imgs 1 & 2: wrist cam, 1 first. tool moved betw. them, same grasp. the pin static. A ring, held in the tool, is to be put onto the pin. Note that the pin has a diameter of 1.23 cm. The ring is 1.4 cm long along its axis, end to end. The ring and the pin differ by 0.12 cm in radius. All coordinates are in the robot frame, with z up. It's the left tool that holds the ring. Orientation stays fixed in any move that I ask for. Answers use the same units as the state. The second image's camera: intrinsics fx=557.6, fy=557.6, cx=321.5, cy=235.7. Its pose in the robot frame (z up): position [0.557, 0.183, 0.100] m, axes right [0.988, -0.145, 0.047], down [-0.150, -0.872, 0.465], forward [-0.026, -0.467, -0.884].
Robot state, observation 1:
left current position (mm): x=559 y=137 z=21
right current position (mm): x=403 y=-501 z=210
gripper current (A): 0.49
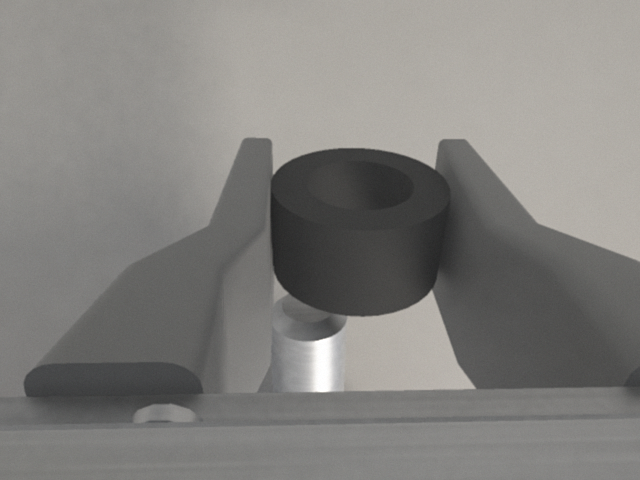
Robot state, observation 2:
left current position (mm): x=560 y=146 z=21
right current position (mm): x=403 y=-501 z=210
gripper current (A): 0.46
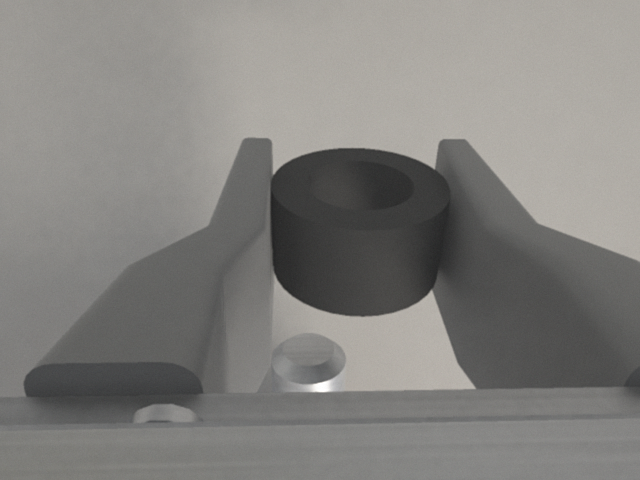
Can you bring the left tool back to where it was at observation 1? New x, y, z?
x=559 y=137 z=21
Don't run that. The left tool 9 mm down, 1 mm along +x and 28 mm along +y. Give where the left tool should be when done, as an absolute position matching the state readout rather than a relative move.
x=561 y=174 z=12
